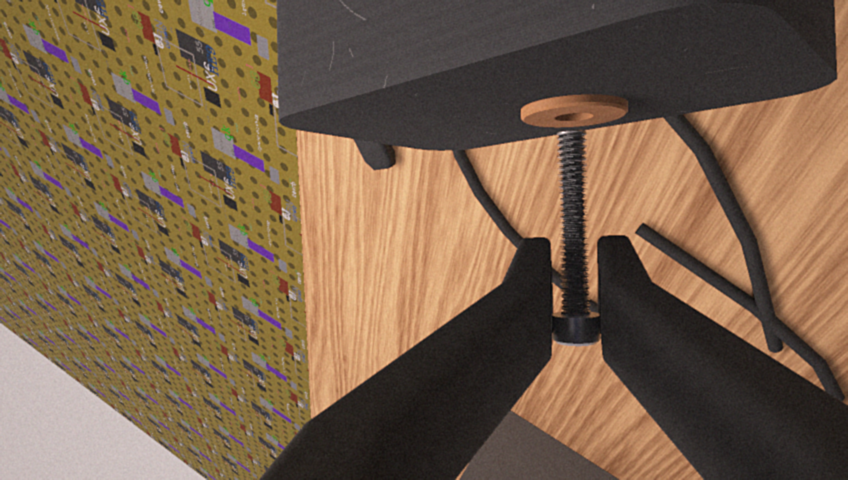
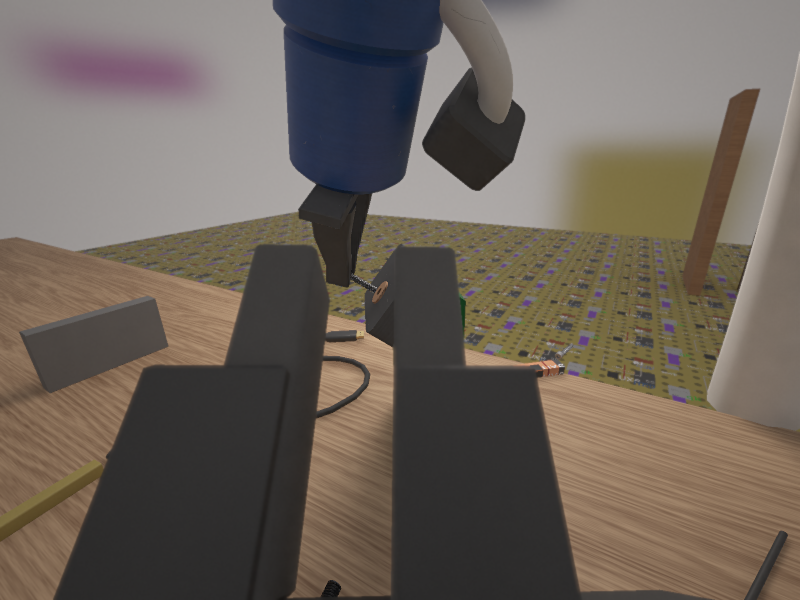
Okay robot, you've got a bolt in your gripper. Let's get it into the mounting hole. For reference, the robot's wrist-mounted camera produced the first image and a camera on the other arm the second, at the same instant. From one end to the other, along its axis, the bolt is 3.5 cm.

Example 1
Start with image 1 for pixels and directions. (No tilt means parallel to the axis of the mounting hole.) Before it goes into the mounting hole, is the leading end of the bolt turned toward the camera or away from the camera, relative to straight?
toward
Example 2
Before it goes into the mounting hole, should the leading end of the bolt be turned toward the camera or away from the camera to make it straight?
away
